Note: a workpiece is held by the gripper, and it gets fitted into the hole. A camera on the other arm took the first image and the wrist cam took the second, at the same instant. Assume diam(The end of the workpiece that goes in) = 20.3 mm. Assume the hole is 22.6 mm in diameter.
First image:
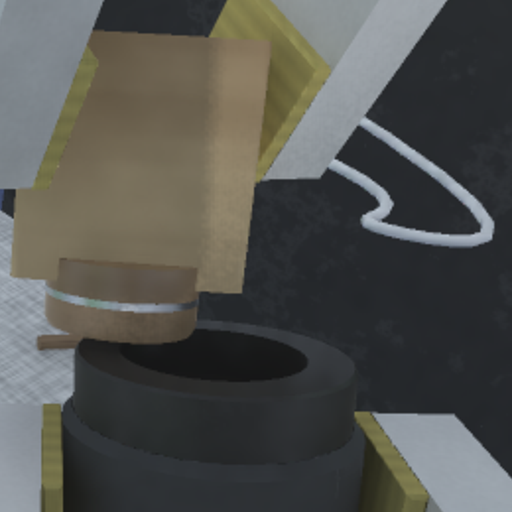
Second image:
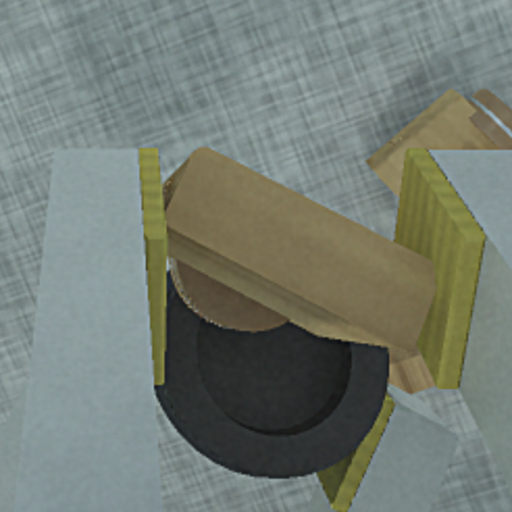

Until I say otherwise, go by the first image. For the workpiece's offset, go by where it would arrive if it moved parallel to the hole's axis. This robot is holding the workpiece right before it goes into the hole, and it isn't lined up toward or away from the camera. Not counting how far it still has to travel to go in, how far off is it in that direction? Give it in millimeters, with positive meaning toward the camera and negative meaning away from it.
-7.9 mm
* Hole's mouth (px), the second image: (273, 352)
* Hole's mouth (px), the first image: (211, 352)
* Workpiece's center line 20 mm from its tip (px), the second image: (265, 252)
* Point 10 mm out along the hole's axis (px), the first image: (216, 272)
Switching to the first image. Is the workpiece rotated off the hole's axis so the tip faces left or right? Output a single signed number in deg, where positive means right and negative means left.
-2.9
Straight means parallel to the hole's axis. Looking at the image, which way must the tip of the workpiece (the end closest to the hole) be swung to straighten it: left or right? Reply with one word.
right
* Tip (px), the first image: (118, 325)
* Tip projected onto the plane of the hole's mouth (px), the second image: (233, 258)
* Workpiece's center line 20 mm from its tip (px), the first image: (132, 176)
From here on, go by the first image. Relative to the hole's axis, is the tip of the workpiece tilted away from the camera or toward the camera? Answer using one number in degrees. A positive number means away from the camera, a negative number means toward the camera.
-2.1
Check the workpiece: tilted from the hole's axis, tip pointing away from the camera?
No
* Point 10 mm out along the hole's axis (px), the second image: (286, 357)
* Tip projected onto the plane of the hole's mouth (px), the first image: (118, 330)
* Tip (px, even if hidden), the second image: (234, 258)
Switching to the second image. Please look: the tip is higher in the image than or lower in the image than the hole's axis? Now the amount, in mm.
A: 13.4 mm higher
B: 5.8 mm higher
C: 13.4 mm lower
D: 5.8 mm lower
A
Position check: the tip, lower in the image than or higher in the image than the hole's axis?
Higher
